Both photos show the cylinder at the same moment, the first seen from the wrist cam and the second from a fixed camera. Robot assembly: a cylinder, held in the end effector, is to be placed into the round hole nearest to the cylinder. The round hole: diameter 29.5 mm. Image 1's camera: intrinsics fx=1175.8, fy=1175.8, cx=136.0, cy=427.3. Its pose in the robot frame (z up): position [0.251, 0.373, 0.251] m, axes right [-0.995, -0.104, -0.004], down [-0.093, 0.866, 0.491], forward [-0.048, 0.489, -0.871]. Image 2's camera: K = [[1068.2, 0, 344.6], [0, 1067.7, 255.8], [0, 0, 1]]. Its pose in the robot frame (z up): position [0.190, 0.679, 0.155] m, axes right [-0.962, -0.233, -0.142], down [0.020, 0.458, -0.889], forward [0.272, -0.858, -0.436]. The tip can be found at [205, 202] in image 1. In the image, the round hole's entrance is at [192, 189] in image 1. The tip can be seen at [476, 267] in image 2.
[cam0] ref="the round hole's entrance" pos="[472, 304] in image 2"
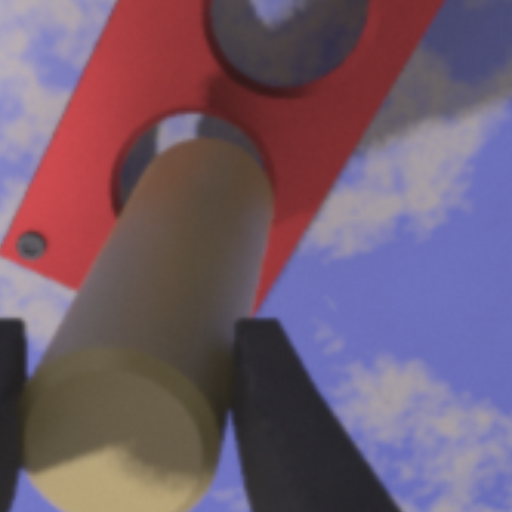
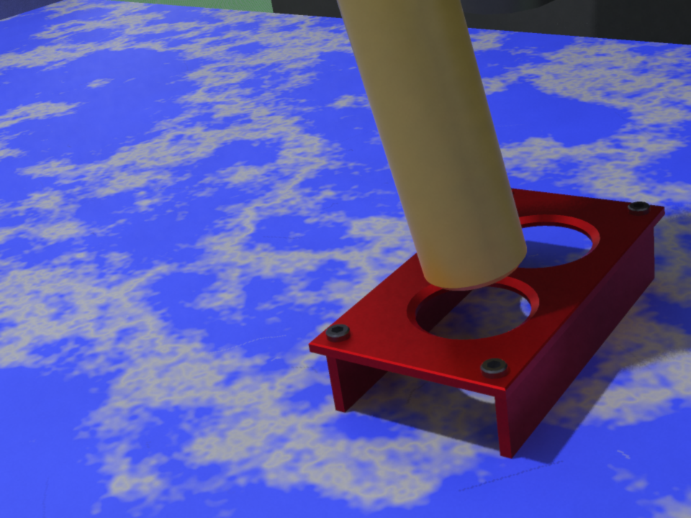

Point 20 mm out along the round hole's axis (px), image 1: [196, 223]
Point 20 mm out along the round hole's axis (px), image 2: [464, 234]
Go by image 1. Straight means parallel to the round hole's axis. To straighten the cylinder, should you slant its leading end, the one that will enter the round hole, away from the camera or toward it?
toward
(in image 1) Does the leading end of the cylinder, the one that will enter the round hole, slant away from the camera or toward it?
away
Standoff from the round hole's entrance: 10.2 mm
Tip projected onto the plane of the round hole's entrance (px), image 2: [480, 303]
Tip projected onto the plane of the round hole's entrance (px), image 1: [203, 186]
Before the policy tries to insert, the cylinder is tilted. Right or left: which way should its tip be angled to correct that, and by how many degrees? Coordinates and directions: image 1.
Left, 9 degrees
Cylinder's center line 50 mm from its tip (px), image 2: [422, 80]
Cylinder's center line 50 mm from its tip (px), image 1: [167, 304]
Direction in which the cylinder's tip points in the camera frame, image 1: [0.17, -0.48, 0.86]
